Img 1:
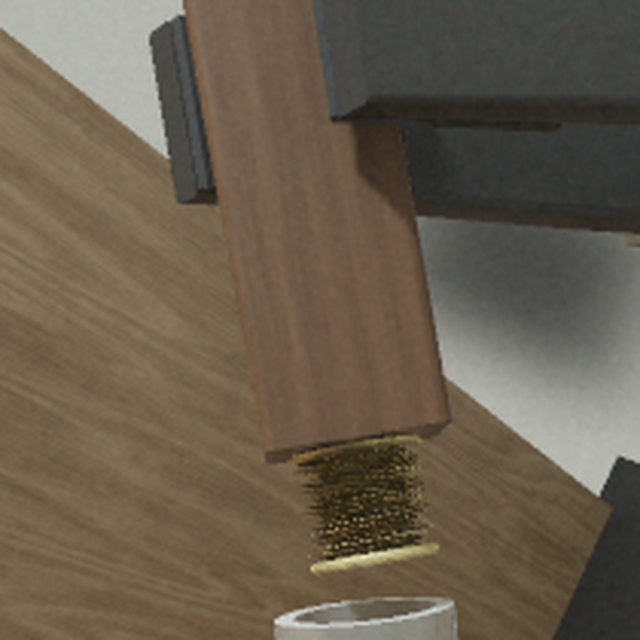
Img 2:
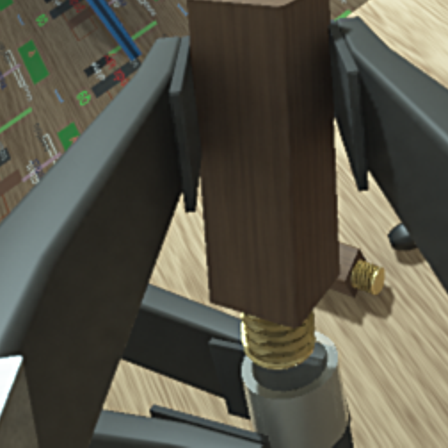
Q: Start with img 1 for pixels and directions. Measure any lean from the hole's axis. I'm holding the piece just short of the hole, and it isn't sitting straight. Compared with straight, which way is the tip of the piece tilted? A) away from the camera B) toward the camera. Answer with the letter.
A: B
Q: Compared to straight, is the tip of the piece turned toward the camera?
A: Yes
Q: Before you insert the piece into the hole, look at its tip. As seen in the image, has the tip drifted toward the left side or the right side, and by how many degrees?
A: The right side, 4 degrees
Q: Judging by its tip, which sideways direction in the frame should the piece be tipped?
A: Left
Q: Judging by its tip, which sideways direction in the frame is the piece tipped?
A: Right
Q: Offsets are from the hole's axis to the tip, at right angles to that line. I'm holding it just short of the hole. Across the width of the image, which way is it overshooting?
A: To the right.
